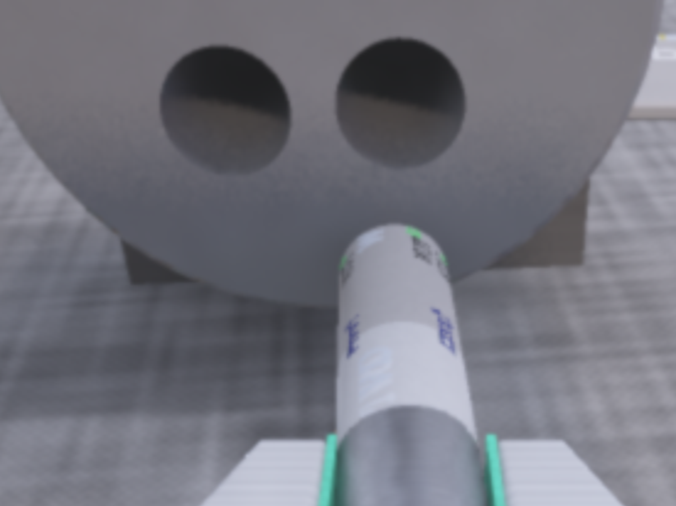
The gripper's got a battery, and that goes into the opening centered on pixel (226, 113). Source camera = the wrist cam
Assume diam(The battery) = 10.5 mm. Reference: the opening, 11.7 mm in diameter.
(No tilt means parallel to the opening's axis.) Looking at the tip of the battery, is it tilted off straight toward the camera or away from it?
Away
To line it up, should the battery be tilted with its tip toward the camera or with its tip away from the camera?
Tilt it 2° with its tip toward the camera.
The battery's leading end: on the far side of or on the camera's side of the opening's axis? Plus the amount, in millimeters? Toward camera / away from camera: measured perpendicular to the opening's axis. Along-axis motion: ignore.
Far side, 12.4 mm
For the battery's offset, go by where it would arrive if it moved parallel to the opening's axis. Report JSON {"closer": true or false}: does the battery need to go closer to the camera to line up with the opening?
{"closer": true}
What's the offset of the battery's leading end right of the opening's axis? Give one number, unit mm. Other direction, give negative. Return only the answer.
17.3
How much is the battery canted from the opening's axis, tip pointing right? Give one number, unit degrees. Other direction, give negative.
-1
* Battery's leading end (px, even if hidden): (393, 273)
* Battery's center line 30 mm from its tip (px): (407, 453)
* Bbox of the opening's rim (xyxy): [159, 45, 291, 176]
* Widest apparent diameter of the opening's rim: 138 px
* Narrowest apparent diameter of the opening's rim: 124 px
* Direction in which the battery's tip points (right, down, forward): [-0.05, -0.59, 0.80]
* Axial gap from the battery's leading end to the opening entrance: 1.2 mm
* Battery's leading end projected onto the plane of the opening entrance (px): (393, 267)
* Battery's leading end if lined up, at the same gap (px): (224, 118)
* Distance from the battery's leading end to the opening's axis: 21.3 mm
